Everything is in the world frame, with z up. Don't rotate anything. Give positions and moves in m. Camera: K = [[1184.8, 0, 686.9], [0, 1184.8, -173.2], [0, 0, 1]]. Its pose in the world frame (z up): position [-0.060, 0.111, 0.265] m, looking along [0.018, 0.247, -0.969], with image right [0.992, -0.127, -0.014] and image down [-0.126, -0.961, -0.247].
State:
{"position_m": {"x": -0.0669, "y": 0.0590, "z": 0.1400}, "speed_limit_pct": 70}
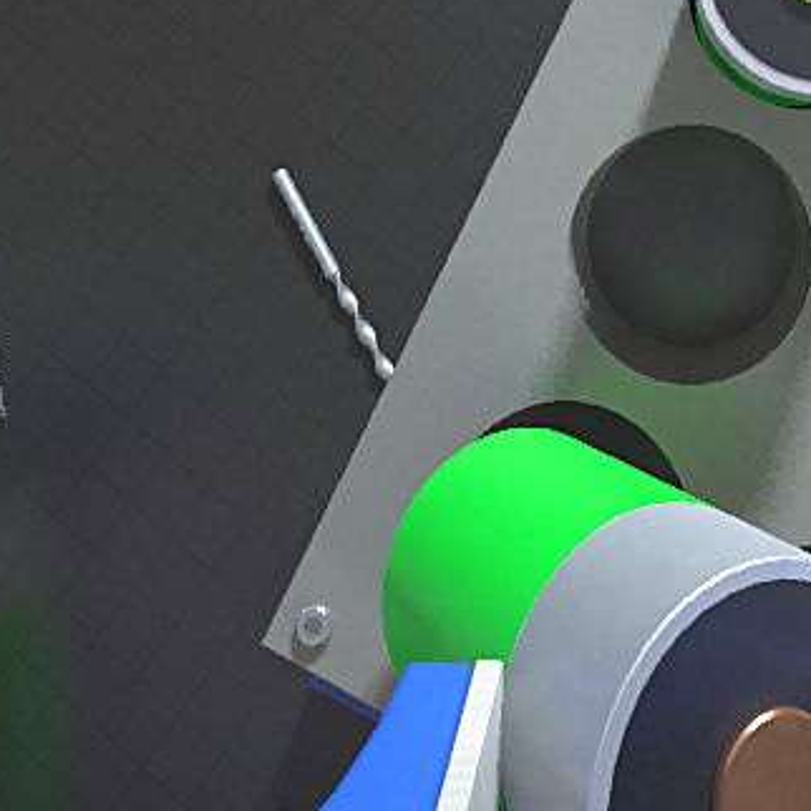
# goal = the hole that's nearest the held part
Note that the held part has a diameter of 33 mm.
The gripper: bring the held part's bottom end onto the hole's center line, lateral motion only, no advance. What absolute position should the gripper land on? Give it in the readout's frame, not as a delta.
{"x": -0.0618, "y": 0.0584, "z": 0.1400}
